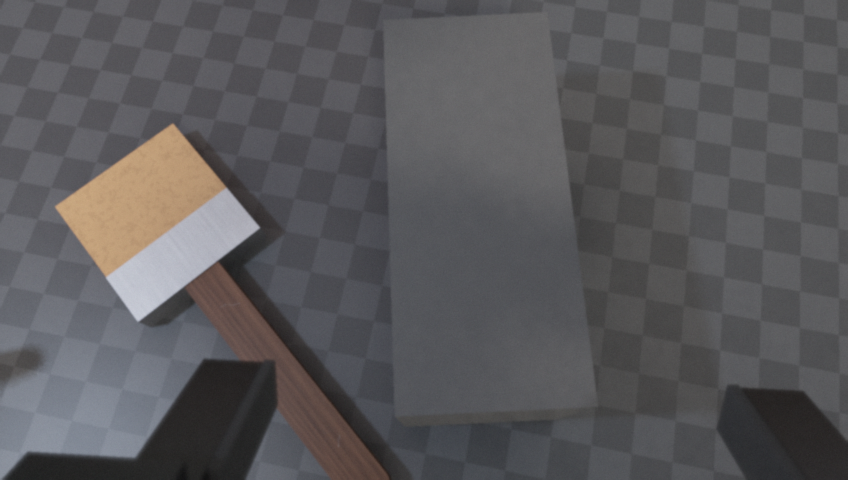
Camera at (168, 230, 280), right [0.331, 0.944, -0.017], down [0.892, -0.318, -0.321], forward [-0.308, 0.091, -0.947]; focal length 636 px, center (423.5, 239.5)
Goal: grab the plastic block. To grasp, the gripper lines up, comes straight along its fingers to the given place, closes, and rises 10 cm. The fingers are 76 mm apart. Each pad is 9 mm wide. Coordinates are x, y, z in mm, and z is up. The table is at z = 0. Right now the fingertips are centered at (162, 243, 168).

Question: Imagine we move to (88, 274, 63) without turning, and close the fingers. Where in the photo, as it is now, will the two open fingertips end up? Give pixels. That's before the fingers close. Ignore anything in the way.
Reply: (372, 194) and (579, 203)

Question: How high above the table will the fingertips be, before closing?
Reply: 63 mm

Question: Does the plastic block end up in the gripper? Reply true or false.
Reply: true
